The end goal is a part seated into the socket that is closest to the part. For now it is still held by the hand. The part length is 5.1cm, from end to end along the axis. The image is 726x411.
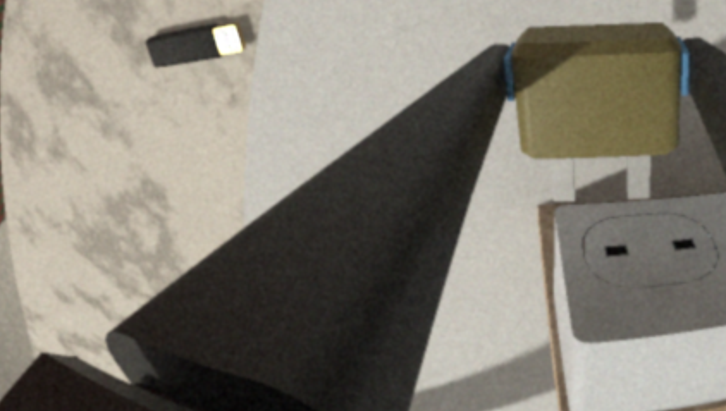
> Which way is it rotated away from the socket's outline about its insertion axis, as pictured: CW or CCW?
CW
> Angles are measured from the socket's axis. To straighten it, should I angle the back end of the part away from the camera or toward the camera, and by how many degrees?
Toward the camera, 3.4 degrees
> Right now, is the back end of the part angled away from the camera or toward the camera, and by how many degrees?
Away from the camera, 3.4 degrees
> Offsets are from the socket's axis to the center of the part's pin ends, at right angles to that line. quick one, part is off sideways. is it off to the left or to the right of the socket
to the left
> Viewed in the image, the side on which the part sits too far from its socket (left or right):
Left
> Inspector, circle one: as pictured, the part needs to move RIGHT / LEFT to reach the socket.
Right
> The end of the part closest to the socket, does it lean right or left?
It leans right.
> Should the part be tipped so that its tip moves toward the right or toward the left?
Its tip should move toward the left.
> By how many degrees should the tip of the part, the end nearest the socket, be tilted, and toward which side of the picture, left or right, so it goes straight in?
5.0° to the left
